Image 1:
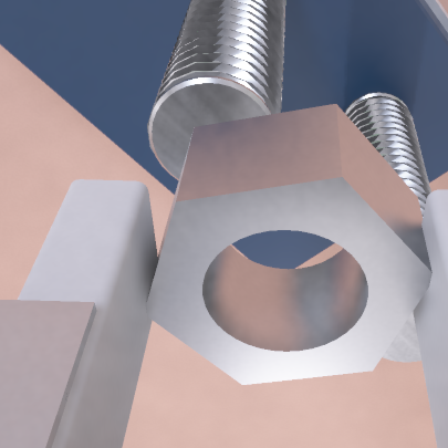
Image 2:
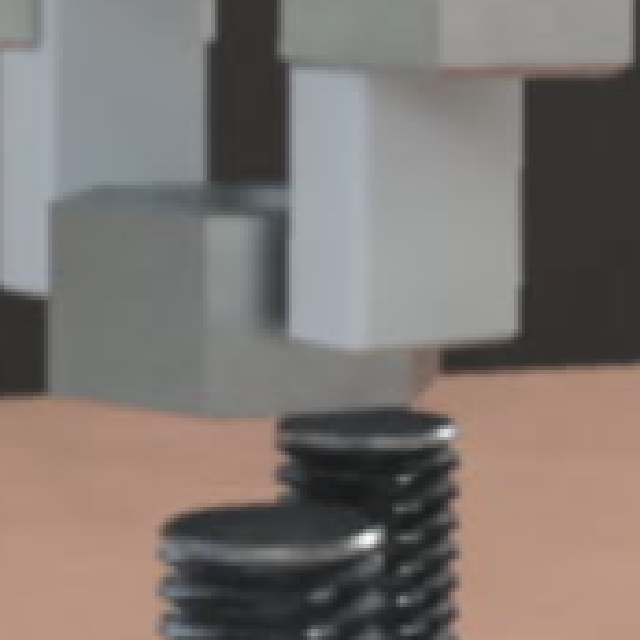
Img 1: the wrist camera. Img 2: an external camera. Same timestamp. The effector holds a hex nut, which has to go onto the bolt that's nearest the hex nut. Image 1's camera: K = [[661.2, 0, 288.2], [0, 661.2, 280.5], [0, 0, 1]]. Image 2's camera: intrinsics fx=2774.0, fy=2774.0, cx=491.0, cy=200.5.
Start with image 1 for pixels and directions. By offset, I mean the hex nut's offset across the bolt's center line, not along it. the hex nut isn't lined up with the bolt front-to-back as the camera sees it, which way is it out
back, away from the camera
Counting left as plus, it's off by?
-11.9 mm
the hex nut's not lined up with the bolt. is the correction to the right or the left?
to the left
